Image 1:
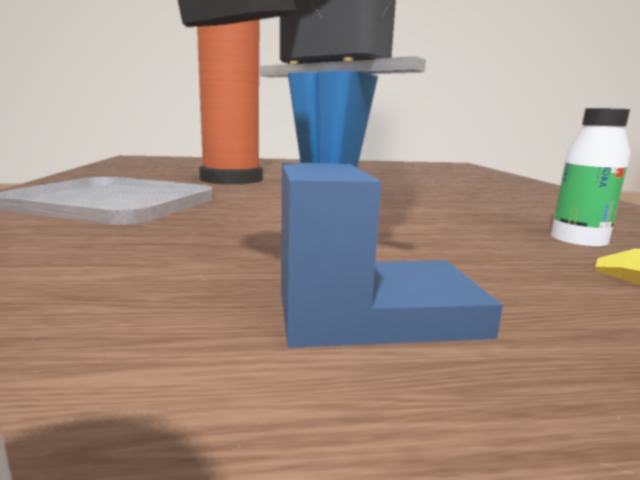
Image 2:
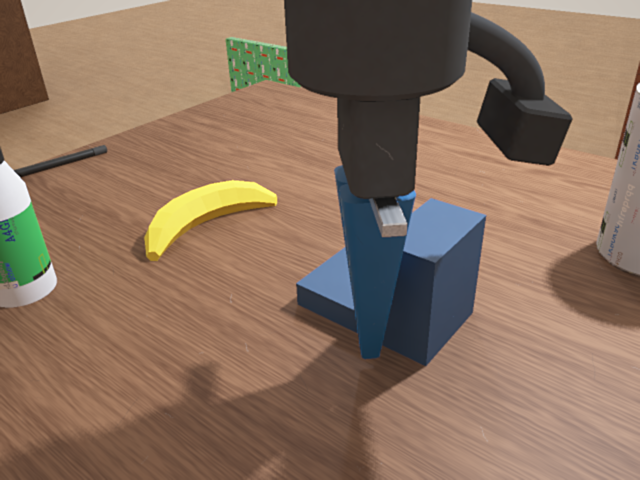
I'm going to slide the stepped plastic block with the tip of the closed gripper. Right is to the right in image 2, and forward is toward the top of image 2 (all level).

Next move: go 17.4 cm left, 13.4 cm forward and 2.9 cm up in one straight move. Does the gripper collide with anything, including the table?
No
